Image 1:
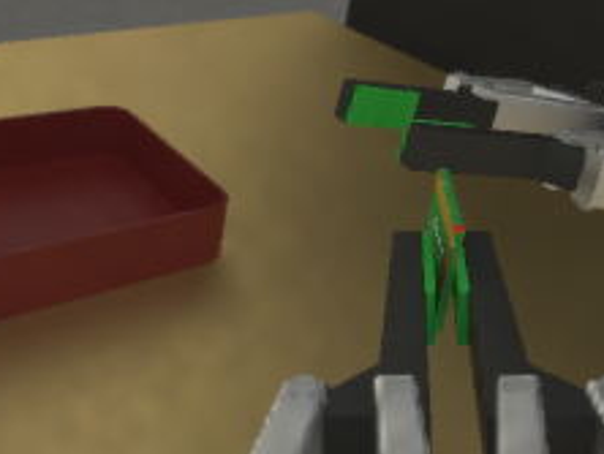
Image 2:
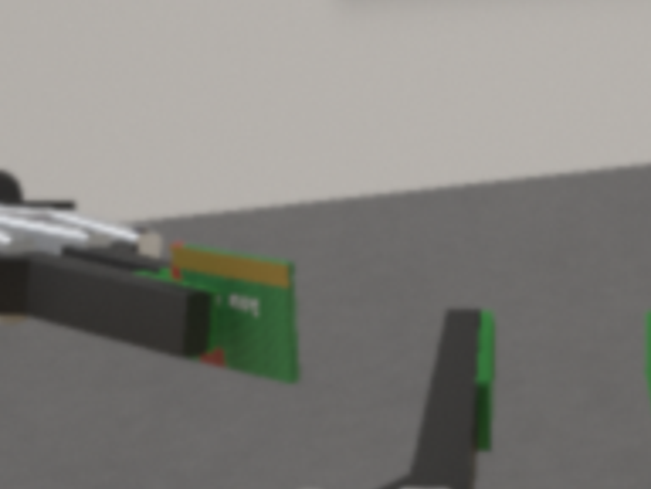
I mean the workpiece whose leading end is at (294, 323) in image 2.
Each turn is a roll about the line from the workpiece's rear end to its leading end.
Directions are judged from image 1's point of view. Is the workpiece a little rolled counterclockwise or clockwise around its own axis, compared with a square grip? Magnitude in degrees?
clockwise, 11°

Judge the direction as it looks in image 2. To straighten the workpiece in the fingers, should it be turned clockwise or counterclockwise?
clockwise

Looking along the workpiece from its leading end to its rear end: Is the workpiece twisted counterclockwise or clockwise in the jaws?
counterclockwise
